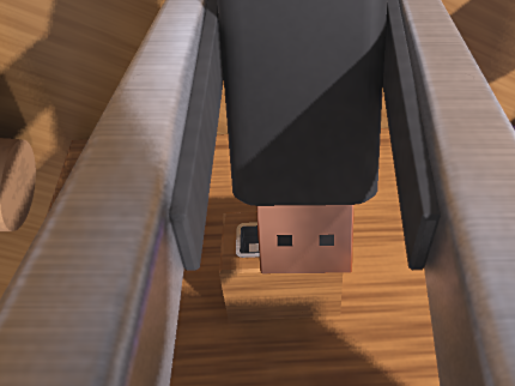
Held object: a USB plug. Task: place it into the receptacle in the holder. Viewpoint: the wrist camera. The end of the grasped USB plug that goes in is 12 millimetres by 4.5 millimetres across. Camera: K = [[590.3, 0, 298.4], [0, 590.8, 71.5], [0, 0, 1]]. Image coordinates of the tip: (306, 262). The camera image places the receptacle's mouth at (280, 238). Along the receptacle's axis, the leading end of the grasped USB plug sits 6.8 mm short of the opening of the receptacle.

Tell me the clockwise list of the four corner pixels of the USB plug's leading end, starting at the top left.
(262, 250), (349, 249), (352, 274), (260, 275)

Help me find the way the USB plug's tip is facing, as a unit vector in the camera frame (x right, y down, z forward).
[0.02, 0.90, 0.43]

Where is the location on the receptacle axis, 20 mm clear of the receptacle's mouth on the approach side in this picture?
(274, 150)

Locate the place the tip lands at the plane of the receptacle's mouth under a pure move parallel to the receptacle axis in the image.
(306, 288)

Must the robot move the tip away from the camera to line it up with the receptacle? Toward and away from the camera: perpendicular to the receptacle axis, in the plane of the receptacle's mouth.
yes

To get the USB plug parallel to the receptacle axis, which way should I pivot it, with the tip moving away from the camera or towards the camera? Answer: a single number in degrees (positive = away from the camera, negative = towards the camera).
16

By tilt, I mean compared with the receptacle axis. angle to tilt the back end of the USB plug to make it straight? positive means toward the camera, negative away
+16°

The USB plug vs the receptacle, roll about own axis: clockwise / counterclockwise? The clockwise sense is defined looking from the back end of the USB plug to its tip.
clockwise

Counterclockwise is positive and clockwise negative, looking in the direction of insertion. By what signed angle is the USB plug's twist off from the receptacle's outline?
-2°

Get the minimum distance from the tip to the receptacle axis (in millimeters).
9.0 mm

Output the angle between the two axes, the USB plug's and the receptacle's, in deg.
16 degrees
